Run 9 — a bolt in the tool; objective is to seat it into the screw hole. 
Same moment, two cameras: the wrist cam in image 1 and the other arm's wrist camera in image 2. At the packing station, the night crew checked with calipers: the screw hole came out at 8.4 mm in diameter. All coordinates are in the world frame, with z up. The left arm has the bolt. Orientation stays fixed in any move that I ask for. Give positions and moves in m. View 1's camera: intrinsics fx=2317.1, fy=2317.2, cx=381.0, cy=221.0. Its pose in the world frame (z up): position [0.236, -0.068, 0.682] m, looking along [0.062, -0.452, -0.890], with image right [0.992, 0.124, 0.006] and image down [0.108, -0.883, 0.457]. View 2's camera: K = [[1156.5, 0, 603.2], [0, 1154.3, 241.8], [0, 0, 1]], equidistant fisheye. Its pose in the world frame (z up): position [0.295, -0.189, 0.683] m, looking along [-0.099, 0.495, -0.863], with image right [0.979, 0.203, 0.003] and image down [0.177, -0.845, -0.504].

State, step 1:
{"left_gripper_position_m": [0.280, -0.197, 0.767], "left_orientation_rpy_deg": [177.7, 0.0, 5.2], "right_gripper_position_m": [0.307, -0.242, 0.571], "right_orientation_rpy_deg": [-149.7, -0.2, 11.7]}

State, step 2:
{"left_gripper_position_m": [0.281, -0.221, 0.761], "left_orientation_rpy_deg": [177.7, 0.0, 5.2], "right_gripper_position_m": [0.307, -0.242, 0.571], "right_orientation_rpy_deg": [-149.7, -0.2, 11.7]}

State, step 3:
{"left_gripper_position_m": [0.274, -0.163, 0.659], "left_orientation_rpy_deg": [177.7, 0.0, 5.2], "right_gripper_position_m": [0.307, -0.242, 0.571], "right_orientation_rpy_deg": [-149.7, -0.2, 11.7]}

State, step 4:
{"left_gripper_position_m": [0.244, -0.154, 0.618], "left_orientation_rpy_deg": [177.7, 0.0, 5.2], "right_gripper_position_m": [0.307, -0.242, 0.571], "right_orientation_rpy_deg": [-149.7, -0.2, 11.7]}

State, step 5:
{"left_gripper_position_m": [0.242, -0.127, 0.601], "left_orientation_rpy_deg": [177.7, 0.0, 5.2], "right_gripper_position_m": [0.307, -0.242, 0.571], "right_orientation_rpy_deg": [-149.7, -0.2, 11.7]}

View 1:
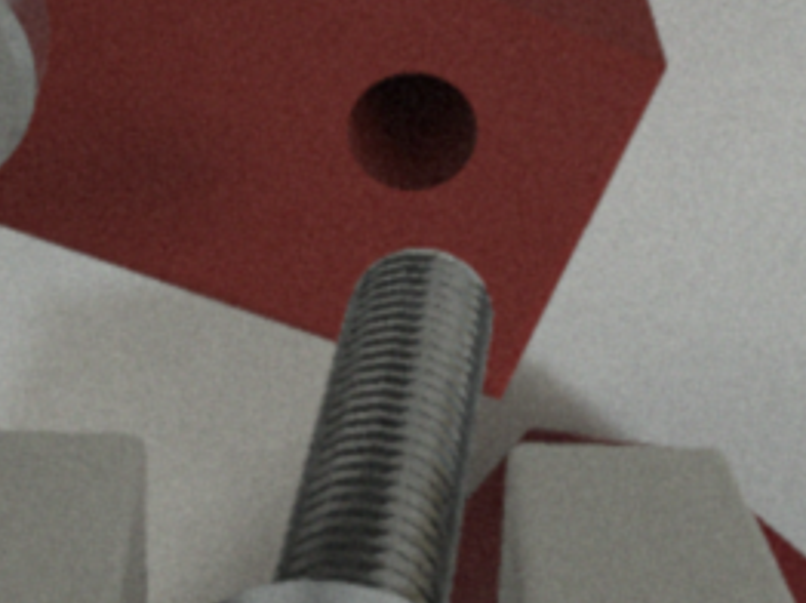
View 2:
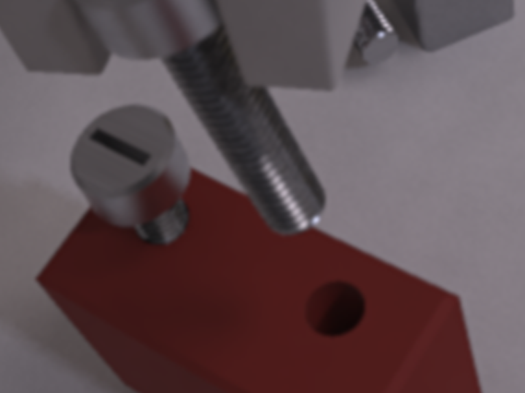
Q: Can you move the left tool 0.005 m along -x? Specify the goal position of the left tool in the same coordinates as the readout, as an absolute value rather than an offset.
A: [0.237, -0.127, 0.601]

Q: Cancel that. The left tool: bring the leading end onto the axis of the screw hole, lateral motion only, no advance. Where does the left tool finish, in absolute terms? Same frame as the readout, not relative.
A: [0.242, -0.128, 0.601]

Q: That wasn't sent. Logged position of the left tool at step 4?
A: [0.244, -0.154, 0.618]
